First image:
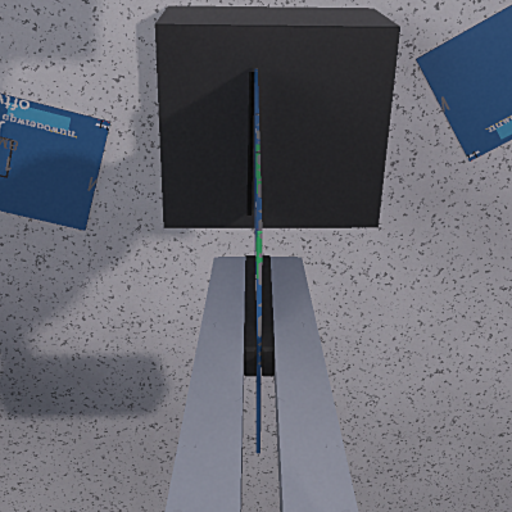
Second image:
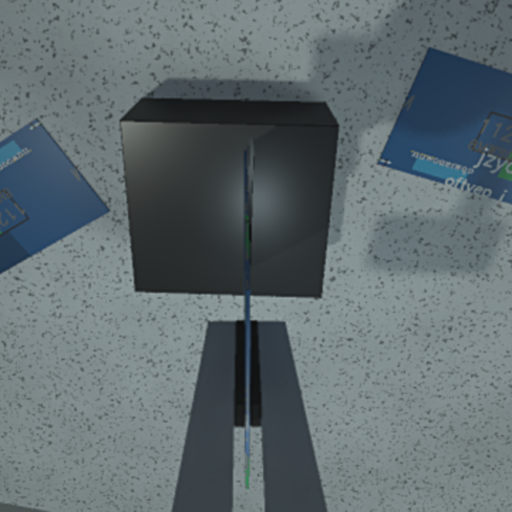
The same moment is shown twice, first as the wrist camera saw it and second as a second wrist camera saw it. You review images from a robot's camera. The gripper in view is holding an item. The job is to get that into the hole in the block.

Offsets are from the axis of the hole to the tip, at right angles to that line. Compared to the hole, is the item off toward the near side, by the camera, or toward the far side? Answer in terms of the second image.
Toward the far side, 3.0 mm.

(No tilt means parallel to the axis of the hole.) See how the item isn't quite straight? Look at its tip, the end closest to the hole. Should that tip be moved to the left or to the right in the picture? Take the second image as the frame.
Right

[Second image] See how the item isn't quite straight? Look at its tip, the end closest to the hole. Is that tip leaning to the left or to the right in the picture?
Left

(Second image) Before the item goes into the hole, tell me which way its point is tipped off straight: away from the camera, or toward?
Away

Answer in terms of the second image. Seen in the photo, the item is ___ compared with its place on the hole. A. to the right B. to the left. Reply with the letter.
B
